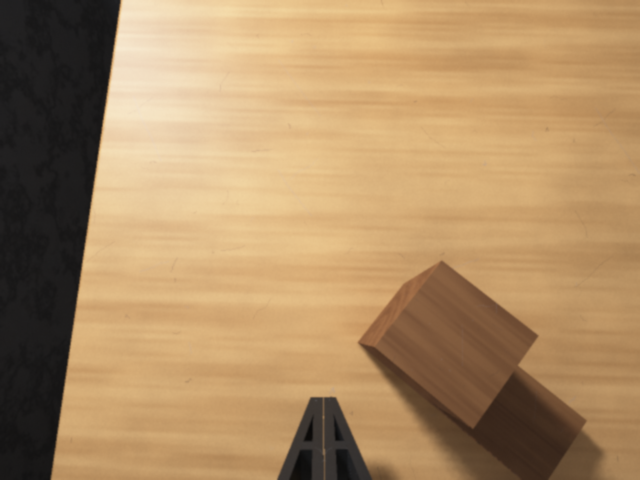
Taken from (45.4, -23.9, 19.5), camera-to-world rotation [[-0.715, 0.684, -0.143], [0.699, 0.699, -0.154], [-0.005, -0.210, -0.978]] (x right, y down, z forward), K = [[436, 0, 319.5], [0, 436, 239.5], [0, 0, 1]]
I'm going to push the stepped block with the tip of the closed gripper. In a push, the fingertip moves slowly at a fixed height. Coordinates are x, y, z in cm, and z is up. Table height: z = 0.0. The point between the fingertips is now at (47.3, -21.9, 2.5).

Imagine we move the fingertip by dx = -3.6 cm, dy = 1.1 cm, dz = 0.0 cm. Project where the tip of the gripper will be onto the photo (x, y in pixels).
(412, 361)

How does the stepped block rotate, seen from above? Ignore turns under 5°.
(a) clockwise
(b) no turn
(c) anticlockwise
a

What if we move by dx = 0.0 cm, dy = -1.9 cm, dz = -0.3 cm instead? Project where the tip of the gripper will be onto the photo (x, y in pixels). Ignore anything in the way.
(288, 369)
